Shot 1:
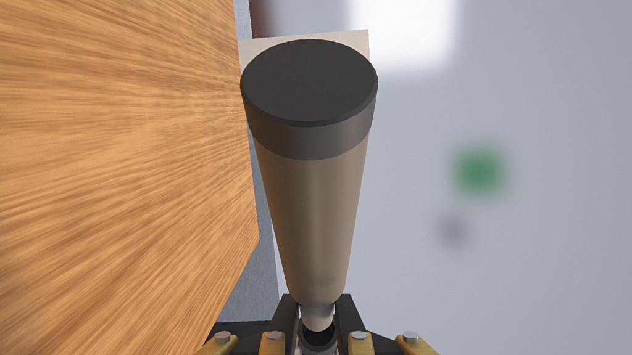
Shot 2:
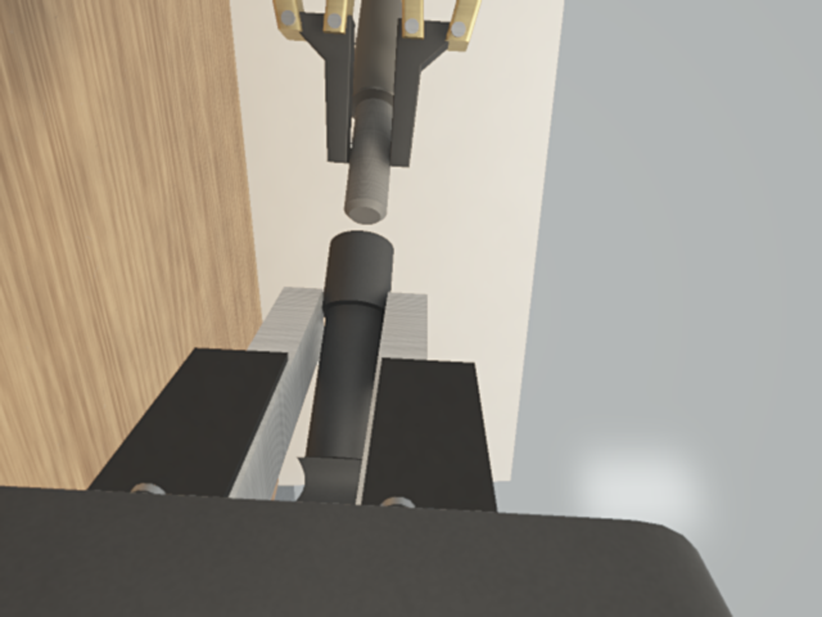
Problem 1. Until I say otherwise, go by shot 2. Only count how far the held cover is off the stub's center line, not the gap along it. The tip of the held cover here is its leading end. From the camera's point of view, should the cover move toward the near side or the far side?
Toward the far side.

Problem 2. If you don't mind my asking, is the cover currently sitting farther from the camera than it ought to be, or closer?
closer
